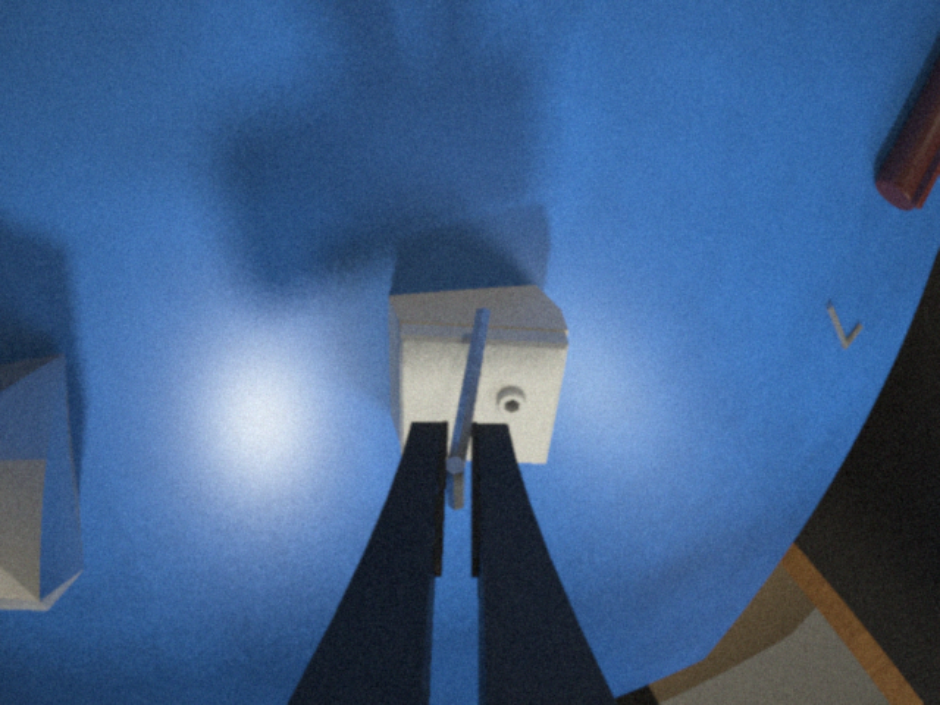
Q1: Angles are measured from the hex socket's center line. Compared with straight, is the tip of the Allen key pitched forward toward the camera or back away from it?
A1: The tip is pitched forward toward the camera.
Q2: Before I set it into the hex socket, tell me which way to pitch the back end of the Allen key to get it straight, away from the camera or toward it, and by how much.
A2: Toward the camera by 18°
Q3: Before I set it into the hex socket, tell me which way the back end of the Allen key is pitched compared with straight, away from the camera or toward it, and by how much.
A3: Away from the camera by 18°
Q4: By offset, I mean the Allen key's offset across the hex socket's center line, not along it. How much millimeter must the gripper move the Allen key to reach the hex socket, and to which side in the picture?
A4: 4.4 mm to the right
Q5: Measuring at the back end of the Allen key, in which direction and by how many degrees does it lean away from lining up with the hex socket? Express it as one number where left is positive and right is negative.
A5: +10°
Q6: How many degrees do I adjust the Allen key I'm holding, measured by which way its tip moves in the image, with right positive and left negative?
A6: -10°
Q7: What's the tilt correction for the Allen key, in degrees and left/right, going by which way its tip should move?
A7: 10° left
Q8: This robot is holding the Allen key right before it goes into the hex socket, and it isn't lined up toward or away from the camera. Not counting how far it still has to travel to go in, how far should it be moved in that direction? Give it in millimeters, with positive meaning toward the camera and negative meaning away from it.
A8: -25.9 mm
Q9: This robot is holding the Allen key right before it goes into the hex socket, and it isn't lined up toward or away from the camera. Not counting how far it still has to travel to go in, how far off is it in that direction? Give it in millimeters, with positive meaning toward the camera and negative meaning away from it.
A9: +25.9 mm
